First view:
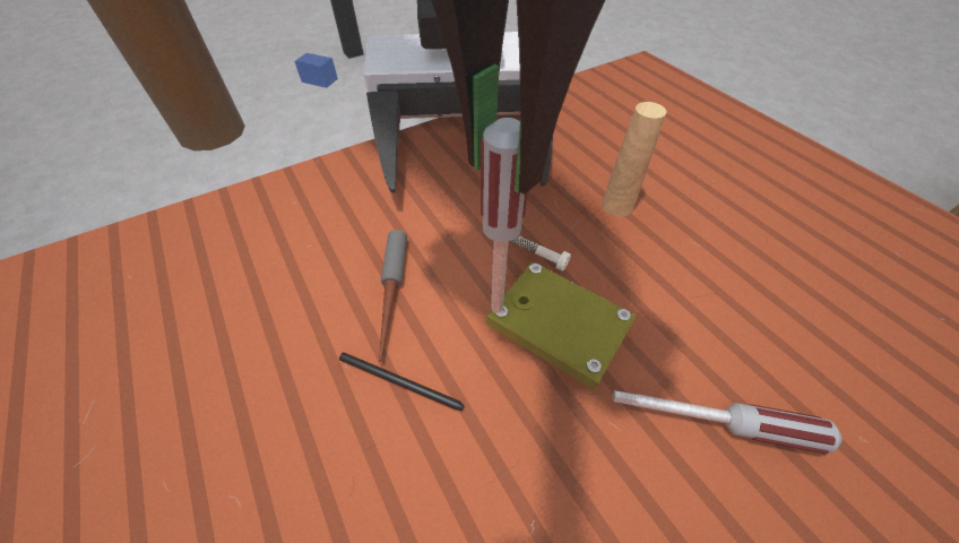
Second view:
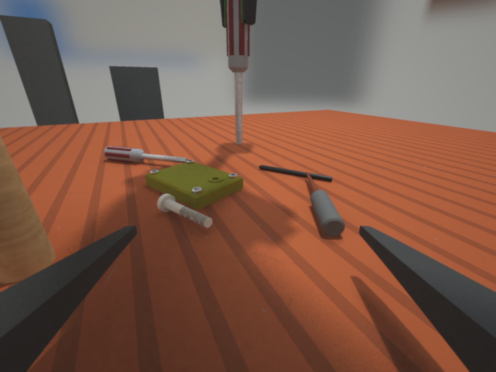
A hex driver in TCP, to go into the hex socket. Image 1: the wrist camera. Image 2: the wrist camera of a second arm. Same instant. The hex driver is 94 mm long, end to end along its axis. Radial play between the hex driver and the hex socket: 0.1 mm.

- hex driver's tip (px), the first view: x=497, y=308
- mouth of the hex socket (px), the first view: x=523, y=299
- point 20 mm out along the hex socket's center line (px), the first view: x=527, y=277
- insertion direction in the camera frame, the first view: [0.00, 0.62, 0.78]
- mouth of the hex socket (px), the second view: x=215, y=178
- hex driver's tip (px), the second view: x=238, y=143
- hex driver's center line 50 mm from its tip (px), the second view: x=238, y=72
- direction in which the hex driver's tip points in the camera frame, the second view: [-0.01, 0.91, 0.40]
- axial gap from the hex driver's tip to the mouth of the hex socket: 21.8 mm
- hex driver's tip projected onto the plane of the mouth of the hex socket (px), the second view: x=239, y=170
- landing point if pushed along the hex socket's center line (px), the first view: x=495, y=332
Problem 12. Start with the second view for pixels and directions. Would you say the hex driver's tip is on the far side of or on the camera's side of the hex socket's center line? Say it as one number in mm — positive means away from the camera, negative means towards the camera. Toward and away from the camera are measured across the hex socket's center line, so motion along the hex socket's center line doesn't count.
17.0
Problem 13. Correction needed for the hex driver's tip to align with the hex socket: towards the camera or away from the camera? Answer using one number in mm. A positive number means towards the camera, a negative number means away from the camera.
17.0
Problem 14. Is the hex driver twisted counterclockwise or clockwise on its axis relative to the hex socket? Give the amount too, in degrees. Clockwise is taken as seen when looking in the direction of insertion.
Hard to tell from this view: somewhere between 19.0 deg clockwise and 11.0 deg counterclockwise. A closer look or another angle would help.
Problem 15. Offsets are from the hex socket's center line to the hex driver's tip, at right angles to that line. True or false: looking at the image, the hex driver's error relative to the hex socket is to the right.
True
